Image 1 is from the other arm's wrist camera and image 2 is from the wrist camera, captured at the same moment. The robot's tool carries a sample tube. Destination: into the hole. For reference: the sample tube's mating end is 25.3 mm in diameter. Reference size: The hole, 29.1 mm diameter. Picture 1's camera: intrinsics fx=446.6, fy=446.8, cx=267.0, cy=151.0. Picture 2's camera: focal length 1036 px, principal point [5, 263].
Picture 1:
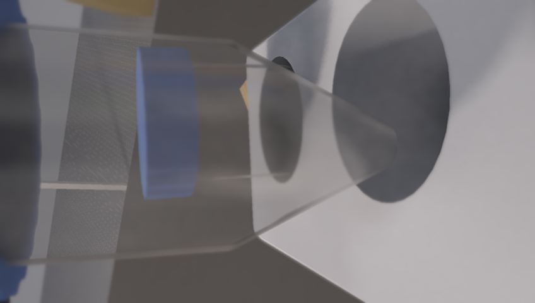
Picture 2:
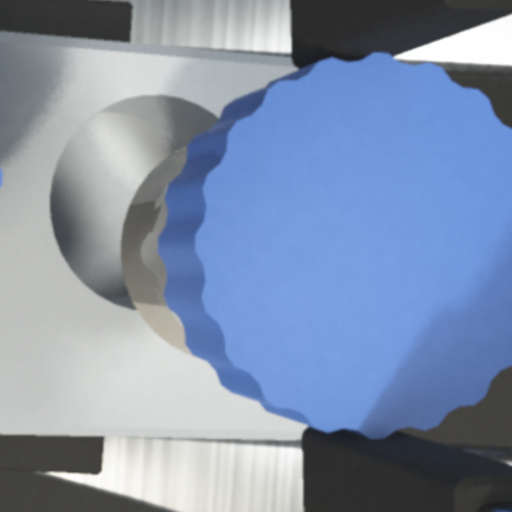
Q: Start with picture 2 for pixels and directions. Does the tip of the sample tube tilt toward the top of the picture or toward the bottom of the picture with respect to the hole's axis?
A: down

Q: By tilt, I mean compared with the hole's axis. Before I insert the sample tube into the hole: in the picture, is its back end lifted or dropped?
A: Lifted

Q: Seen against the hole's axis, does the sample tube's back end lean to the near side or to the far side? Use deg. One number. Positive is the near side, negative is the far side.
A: 0.0

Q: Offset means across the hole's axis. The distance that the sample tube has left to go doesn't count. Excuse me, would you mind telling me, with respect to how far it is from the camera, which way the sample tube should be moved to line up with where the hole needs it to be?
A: Nearer the camera

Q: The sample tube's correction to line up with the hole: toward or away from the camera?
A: Toward
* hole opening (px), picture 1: [378, 100]
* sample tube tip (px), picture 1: [384, 145]
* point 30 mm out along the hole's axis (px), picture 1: [162, 103]
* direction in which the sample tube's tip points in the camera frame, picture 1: [0.95, 0.00, 0.32]
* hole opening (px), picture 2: [155, 203]
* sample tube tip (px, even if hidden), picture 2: [163, 251]
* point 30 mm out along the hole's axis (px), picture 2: [245, 200]
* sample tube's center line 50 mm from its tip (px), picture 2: [350, 246]
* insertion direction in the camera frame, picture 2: [-0.17, -0.04, 0.98]
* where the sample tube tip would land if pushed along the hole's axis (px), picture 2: [163, 251]
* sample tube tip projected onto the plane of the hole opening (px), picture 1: [385, 145]
